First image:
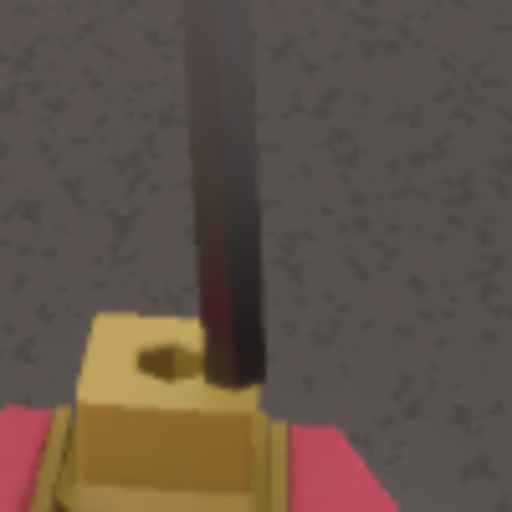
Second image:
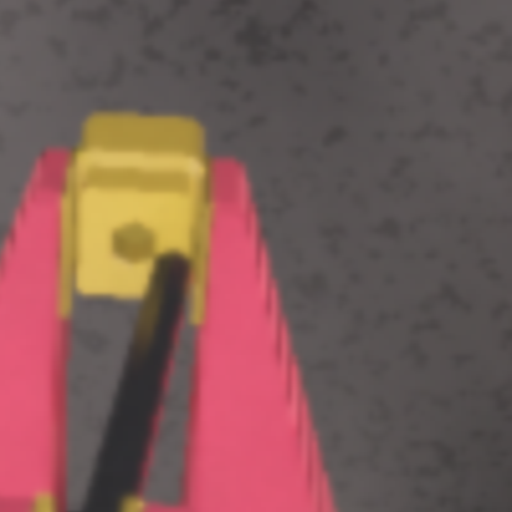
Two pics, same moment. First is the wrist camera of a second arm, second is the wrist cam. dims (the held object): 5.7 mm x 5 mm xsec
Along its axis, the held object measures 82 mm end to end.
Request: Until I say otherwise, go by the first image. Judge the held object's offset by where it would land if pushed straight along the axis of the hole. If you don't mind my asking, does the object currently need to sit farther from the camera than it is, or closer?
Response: farther

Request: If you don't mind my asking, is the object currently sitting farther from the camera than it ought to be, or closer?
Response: closer

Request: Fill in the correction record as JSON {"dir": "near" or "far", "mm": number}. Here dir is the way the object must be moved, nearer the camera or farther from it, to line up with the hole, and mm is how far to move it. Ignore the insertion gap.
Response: {"dir": "far", "mm": 2.8}

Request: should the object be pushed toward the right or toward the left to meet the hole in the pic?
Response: toward the left

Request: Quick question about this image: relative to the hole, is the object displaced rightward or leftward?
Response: It's displaced rightward.

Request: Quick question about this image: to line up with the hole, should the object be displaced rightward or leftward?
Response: It should be displaced leftward.

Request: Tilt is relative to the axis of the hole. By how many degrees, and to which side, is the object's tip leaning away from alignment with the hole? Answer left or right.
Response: 5 degrees, right

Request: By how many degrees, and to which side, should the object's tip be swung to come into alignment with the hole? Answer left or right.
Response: 5 degrees, left
